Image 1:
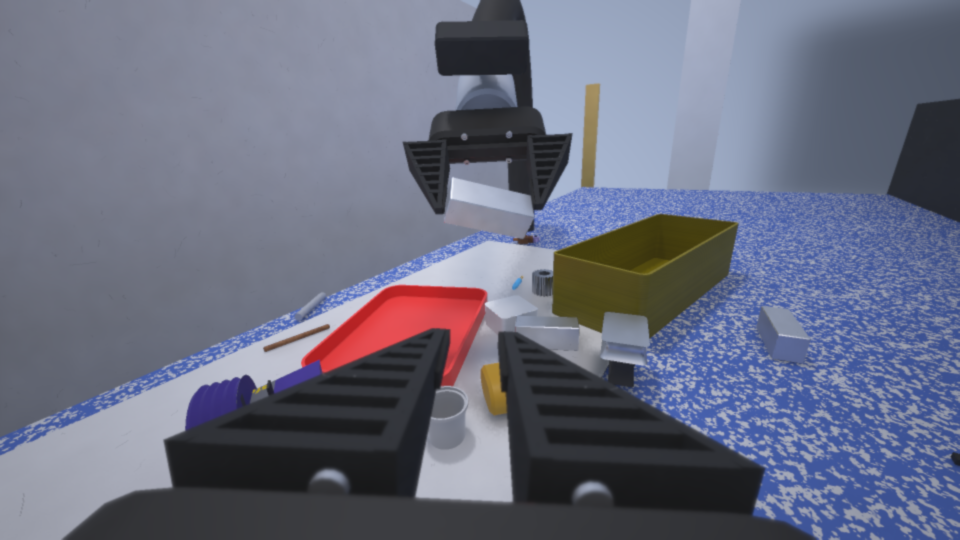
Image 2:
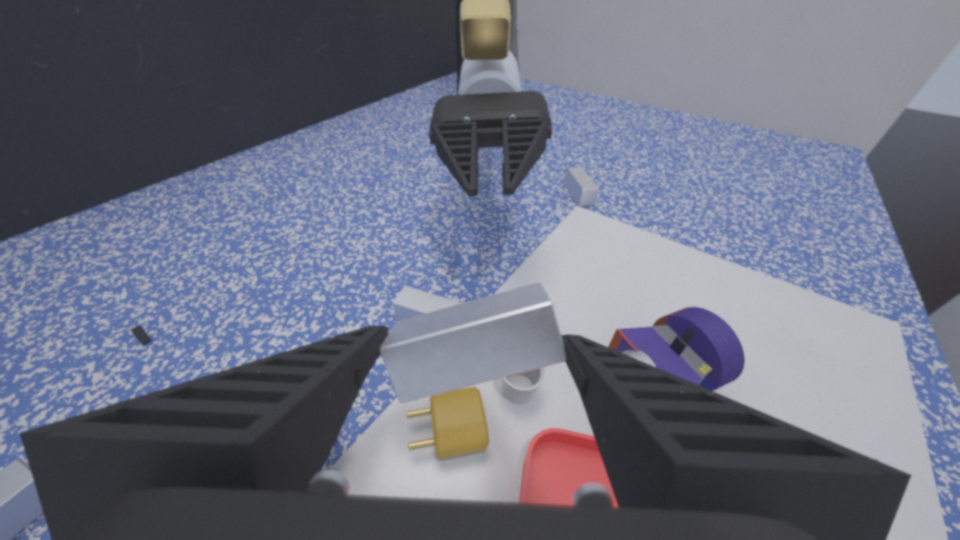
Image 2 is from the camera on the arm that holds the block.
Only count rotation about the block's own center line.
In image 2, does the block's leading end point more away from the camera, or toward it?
away
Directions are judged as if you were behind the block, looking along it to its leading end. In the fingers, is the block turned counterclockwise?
yes
